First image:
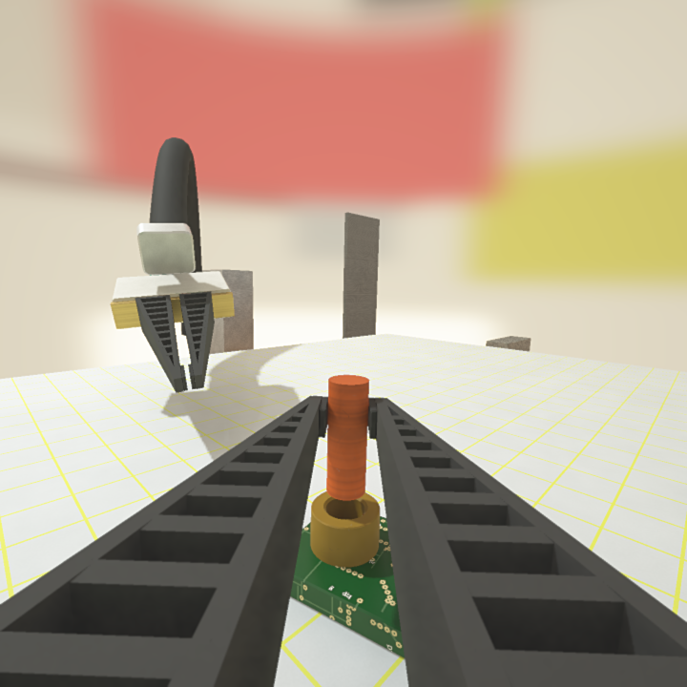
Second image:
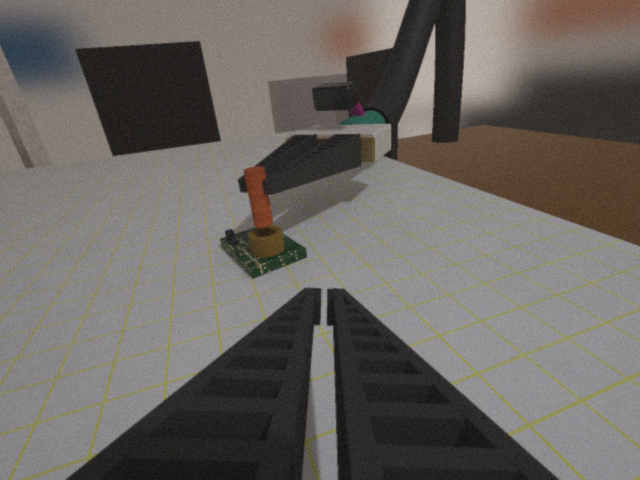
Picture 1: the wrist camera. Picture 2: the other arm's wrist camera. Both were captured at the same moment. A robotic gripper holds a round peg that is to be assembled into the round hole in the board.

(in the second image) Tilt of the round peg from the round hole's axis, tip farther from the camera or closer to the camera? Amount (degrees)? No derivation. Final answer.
0°

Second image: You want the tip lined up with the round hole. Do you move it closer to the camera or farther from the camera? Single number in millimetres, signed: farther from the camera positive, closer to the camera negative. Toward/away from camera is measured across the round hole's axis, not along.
-0.1
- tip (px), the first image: (345, 489)
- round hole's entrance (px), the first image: (345, 506)
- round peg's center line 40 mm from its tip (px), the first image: (348, 388)
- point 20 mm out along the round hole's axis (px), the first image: (346, 457)
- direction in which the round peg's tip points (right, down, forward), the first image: [-0.02, 0.99, 0.15]
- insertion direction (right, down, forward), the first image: [-0.02, 0.99, 0.15]
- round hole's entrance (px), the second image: (265, 232)
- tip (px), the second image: (263, 223)
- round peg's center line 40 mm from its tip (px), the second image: (254, 173)
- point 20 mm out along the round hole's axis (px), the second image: (260, 208)
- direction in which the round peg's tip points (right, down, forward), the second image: [0.09, 0.90, 0.43]
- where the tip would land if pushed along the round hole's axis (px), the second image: (265, 232)
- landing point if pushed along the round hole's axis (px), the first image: (345, 506)

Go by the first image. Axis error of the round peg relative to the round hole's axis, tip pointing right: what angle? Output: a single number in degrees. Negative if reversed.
0
